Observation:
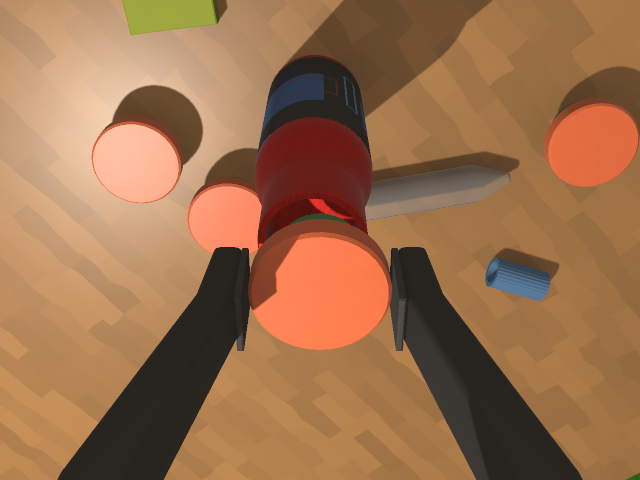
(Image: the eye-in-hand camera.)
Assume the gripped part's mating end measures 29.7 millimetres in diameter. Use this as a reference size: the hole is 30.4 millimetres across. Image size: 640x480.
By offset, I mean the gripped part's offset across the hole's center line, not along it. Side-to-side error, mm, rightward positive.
2.3 mm
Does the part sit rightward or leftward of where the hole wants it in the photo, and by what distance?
Rightward, 2.3 mm
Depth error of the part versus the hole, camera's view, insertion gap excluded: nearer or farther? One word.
farther
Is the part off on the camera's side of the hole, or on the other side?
the other side
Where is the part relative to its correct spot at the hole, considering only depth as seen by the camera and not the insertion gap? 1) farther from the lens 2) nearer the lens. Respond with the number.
1
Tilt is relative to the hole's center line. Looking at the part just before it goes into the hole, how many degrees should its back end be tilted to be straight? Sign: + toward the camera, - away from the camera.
+2°
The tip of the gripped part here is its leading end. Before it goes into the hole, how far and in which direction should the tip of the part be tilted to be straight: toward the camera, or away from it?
2° away from the camera
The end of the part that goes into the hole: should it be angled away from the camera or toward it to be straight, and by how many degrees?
Away from the camera, 2°
